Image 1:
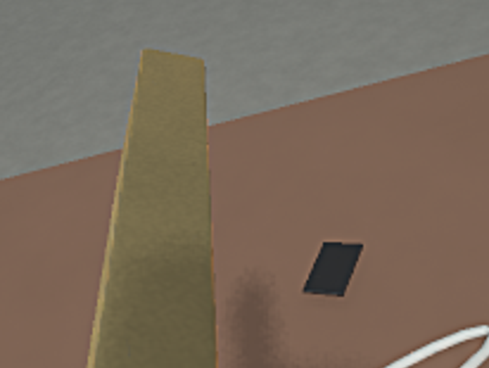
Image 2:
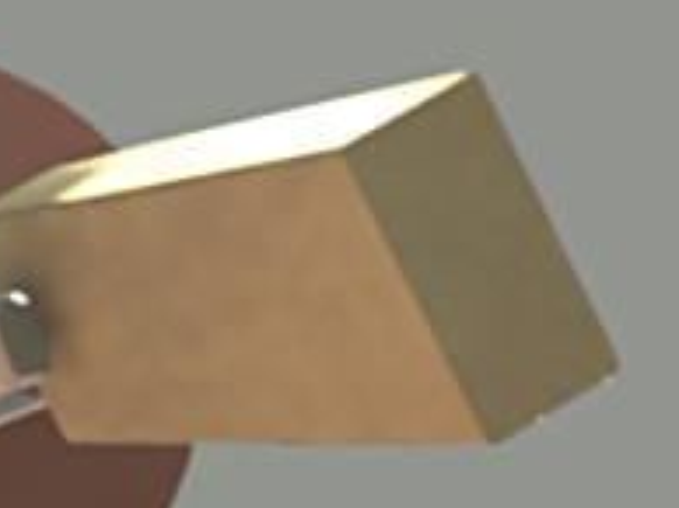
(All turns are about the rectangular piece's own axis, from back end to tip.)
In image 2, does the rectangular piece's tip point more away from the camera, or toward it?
Toward
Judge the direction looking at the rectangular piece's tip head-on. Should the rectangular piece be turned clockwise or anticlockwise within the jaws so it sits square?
Clockwise
